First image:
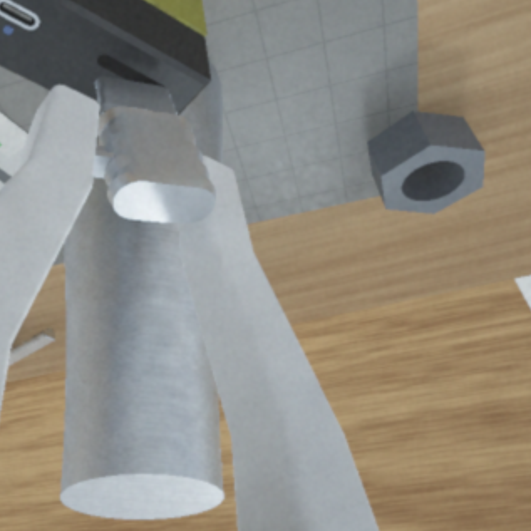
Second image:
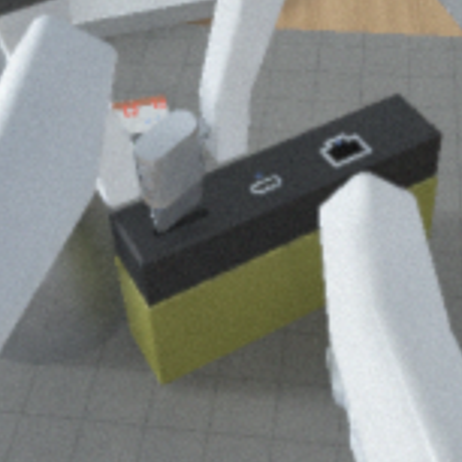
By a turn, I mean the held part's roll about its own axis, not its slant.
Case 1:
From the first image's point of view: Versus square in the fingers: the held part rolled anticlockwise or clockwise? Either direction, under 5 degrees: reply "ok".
Anticlockwise
